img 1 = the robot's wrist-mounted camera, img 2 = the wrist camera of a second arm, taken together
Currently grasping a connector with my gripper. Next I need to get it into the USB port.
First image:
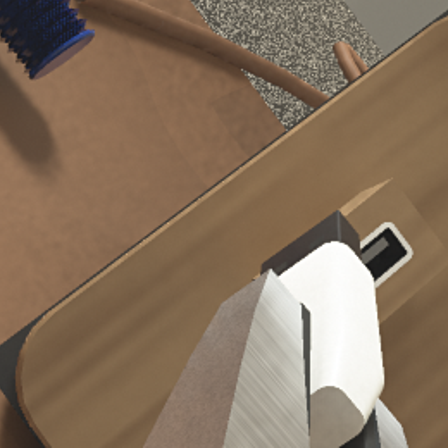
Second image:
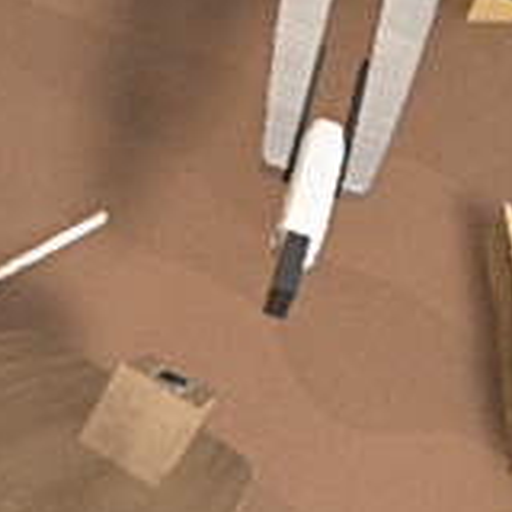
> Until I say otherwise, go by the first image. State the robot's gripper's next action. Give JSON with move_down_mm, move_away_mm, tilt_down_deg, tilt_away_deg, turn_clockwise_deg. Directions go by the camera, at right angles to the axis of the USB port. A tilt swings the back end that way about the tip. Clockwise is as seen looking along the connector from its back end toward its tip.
{"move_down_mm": 4.0, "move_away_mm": 13.3, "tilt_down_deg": -24, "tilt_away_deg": 24, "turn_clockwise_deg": 3}
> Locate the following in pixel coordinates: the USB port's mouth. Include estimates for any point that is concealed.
(367, 265)
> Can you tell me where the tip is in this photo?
(310, 249)
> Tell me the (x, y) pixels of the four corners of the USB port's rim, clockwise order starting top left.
(324, 279), (388, 226), (408, 253), (344, 307)
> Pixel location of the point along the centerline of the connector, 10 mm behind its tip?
(309, 286)
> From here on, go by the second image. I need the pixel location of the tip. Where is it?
(278, 303)
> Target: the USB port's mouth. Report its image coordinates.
(173, 378)
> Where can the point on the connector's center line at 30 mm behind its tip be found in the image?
(314, 172)
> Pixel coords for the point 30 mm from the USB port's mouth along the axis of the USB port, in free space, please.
(259, 225)
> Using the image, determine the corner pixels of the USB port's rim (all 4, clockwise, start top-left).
(154, 374), (167, 368), (190, 382), (178, 389)
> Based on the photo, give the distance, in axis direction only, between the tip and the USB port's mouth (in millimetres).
19.8 mm
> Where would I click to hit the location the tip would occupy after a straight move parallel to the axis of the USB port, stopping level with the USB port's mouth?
(224, 397)
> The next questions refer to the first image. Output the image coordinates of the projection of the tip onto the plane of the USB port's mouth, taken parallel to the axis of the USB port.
(271, 262)
